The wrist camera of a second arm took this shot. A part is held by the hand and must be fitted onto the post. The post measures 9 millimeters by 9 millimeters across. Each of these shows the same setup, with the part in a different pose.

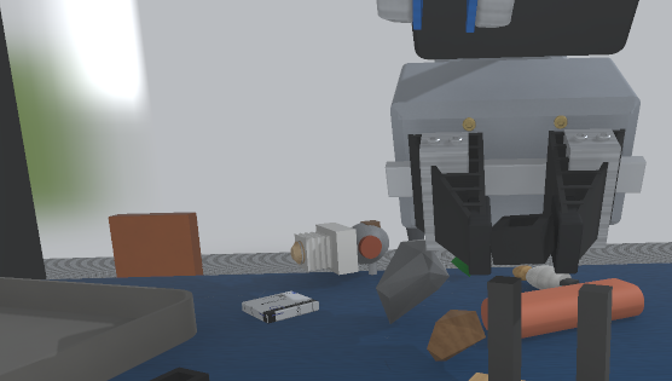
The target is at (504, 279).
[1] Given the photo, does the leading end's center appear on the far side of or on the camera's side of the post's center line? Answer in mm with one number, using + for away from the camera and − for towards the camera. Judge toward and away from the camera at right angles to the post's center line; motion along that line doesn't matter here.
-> -2.8
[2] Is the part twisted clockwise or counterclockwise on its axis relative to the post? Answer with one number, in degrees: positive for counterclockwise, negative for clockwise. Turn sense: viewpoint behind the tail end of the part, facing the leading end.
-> 2.0
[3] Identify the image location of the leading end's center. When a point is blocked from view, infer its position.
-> (525, 255)
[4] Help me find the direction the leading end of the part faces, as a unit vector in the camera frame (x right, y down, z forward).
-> [0.17, 0.95, 0.28]

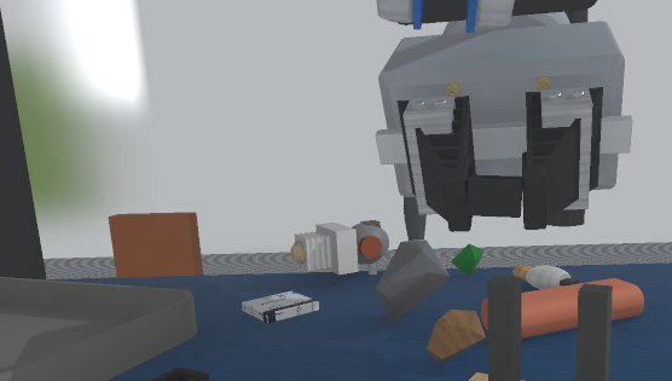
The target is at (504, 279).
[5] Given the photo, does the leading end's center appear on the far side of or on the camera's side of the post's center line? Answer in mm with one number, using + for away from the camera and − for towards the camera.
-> 1.7
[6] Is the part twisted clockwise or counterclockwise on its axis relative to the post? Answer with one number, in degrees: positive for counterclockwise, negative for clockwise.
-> 16.7
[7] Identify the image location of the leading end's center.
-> (495, 212)
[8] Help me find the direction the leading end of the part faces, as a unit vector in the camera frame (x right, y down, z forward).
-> [-0.02, 0.98, 0.21]

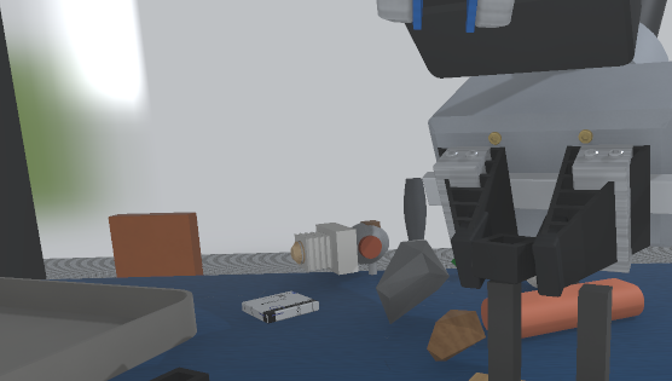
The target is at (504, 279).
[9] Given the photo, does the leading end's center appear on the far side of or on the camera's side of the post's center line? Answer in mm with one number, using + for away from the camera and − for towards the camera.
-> -5.3
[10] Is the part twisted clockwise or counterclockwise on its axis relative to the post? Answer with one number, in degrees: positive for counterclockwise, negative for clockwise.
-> -13.2
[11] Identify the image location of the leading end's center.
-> (508, 274)
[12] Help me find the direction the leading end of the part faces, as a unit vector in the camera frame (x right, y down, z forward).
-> [0.02, 0.98, 0.20]

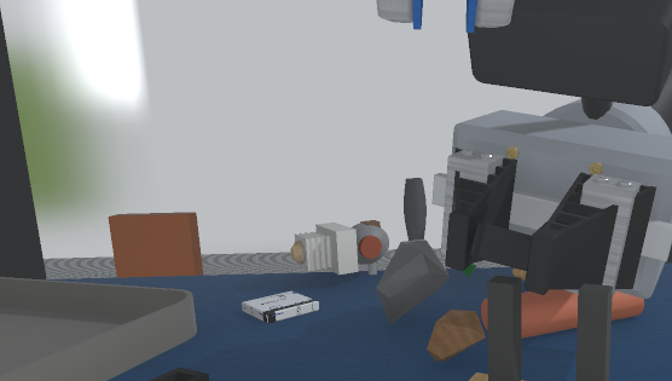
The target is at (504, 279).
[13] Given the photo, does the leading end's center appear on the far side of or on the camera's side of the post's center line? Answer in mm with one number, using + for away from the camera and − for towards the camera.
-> 0.8
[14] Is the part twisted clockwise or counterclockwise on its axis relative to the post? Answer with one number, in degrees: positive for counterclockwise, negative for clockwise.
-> 29.0
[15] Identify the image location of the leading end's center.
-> (497, 262)
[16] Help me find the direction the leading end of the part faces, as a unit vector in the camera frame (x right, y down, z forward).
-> [-0.26, 0.97, 0.02]

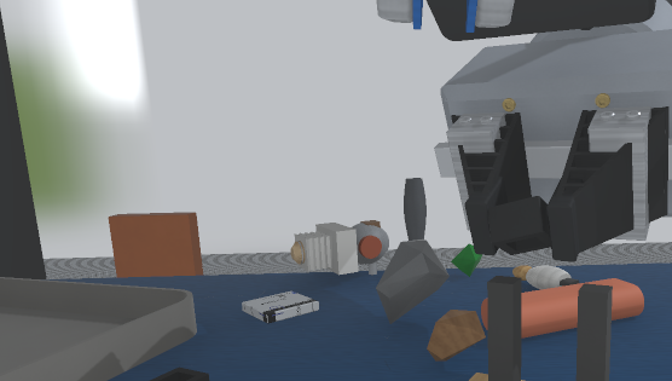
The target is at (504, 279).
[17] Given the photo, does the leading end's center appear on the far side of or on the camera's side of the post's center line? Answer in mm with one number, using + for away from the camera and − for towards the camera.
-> -9.4
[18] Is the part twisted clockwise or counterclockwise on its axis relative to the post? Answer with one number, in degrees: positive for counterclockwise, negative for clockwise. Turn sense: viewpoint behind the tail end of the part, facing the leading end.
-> -1.0
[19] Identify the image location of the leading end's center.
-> (525, 244)
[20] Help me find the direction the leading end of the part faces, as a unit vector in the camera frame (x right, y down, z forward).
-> [0.07, 0.95, -0.31]

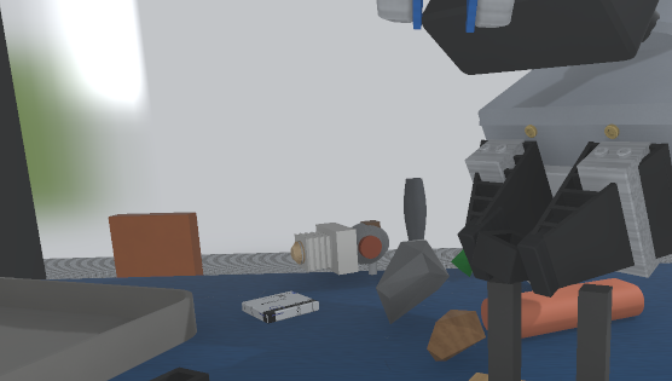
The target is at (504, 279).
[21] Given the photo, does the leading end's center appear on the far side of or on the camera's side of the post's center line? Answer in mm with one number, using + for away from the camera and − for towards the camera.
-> 0.2
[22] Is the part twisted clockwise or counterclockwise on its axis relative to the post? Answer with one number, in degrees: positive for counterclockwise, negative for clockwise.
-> -21.2
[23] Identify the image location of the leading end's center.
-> (505, 271)
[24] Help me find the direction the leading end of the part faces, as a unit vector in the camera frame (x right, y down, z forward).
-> [-0.21, 0.93, 0.30]

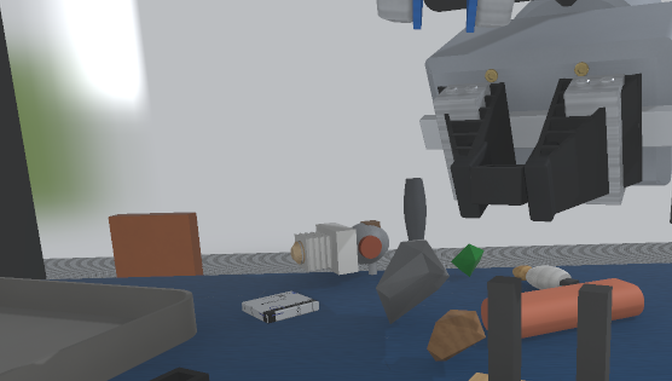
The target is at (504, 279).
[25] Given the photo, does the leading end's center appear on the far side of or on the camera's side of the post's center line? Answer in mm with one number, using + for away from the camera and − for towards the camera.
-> 0.0
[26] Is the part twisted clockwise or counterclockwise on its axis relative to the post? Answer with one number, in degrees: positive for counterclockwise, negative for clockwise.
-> 0.0
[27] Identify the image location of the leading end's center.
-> (504, 201)
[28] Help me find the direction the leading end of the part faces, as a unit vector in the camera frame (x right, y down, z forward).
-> [0.02, 0.98, 0.20]

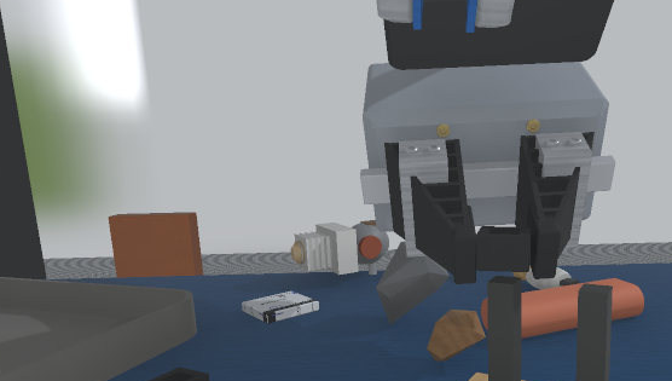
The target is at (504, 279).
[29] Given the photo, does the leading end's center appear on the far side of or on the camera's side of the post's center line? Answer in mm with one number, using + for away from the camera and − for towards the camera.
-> -0.2
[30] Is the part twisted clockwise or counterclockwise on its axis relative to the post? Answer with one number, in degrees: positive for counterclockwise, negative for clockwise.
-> 15.4
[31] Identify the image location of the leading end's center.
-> (503, 265)
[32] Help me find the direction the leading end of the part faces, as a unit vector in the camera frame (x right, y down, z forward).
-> [0.01, 0.98, 0.21]
